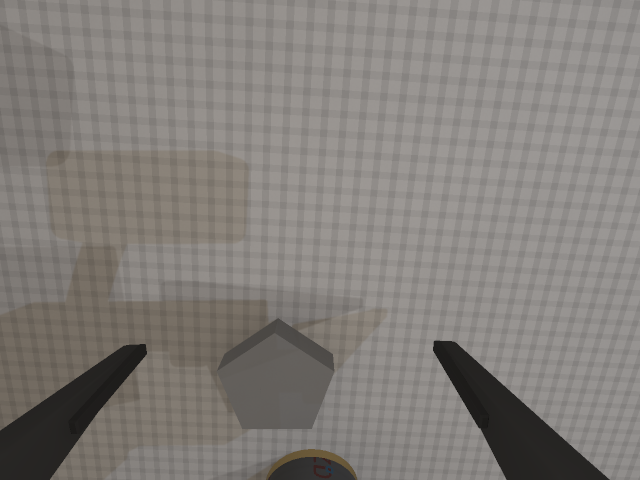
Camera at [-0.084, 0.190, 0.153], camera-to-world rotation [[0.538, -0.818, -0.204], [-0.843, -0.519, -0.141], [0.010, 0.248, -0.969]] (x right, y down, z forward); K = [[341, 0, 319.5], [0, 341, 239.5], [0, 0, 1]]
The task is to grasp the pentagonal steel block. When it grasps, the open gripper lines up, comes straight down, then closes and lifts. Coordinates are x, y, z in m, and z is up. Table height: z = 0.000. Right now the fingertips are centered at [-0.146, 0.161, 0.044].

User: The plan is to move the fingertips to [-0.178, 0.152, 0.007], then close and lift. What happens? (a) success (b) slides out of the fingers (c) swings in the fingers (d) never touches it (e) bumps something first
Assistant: a

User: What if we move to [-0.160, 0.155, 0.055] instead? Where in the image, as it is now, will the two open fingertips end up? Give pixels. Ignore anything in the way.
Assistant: [128, 406] and [432, 402]

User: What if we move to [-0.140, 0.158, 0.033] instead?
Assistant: [174, 324] and [439, 321]

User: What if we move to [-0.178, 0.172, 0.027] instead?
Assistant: [110, 371] and [353, 368]

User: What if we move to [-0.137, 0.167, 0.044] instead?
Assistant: [143, 320] and [435, 317]
